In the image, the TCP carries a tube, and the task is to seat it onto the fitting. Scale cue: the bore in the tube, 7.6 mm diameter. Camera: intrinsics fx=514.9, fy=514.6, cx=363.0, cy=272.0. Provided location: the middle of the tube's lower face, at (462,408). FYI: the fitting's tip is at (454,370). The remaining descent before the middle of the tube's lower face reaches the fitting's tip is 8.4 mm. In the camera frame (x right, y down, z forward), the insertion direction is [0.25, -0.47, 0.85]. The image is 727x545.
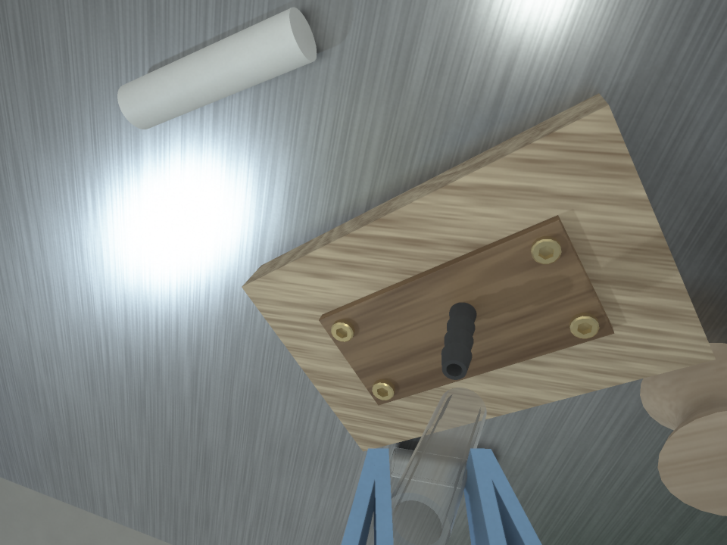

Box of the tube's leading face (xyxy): [439, 386, 486, 430]
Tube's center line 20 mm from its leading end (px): (442,460)
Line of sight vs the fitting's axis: 39°
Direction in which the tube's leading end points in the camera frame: [0.36, -0.22, 0.91]
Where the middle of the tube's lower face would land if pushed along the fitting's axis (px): (465,383)

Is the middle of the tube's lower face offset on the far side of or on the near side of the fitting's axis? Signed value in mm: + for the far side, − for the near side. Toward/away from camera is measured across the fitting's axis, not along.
+3.2

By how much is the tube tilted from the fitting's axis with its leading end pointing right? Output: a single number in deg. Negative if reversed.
+8

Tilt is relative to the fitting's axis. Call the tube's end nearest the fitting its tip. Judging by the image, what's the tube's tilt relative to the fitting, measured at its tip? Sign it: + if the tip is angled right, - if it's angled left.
8°

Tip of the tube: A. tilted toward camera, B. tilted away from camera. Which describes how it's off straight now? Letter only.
B
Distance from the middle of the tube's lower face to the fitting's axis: 4.4 mm
